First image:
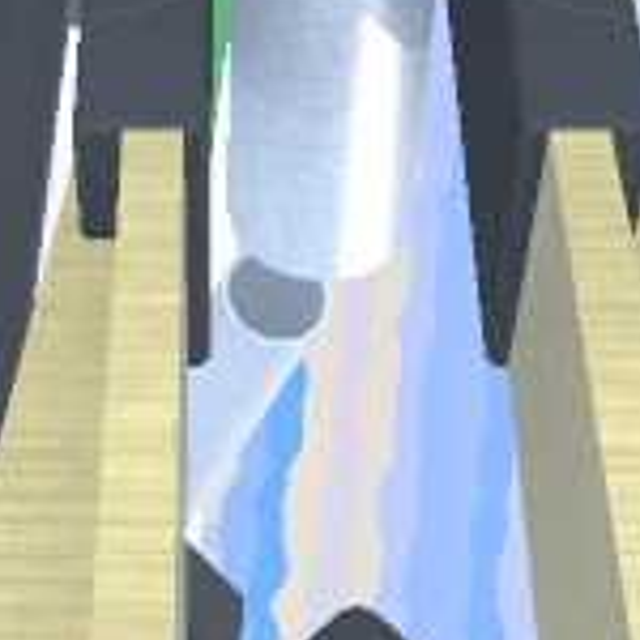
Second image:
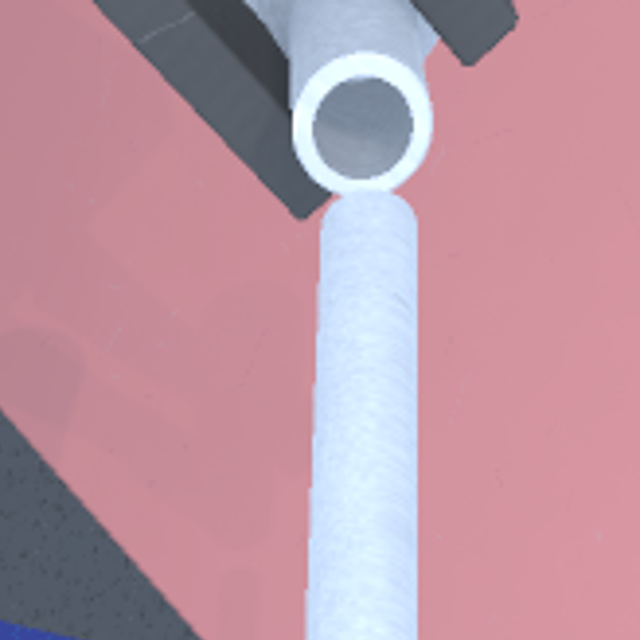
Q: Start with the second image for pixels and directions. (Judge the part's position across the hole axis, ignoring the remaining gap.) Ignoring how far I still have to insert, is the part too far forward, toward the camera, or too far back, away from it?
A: It's too far back.
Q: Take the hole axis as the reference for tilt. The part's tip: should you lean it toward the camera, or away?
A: away
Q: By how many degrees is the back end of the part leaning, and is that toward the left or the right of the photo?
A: 5°, toward the left.
